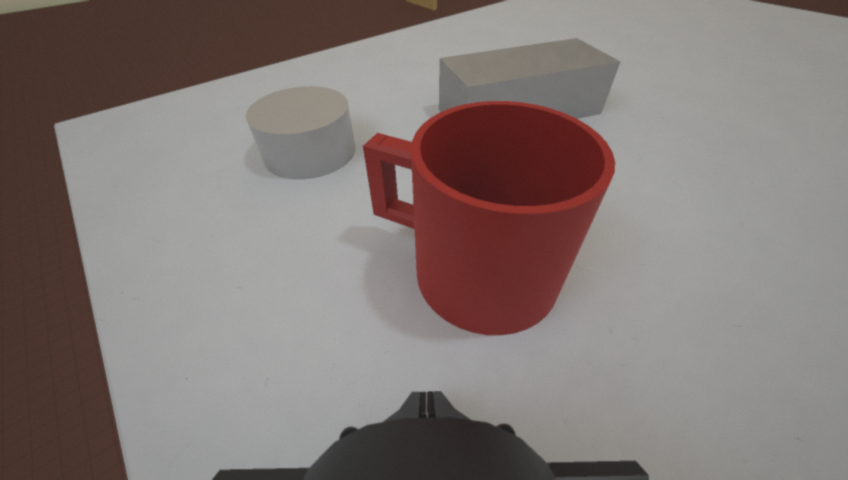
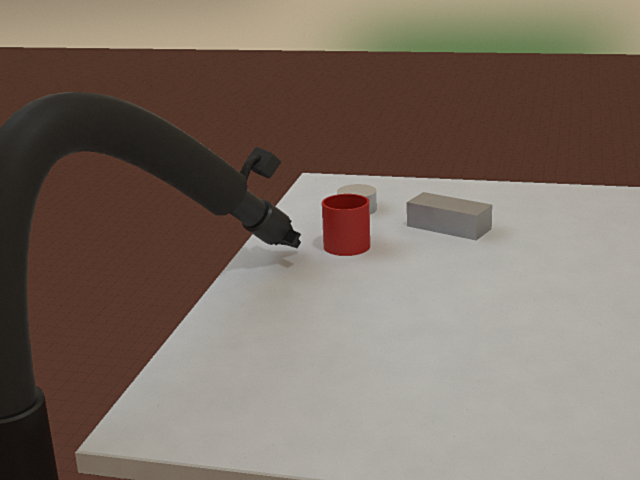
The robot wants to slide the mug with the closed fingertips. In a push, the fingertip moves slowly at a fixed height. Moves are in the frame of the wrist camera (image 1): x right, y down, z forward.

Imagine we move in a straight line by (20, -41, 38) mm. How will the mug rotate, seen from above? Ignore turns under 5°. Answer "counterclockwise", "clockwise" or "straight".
straight
